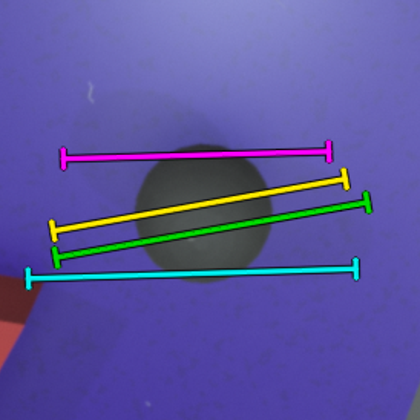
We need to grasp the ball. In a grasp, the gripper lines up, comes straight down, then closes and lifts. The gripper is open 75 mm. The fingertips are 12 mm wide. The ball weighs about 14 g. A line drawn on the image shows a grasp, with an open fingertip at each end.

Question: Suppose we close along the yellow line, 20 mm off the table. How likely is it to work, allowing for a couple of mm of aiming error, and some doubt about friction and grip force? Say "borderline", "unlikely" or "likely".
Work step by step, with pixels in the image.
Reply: Open fingertips: [53, 230] and [345, 178]
Way in: clear.
The fingers overlap it by 15 mm from their tips.
Width at the pads: 33 mm
Once gripped, the pads press on it about 10° from head-on.
Weight: about 14 g
Center of mass: [203, 212], 3 mm horizontally from the middle of where it's gripped
The pads can hold that.
Answer: likely
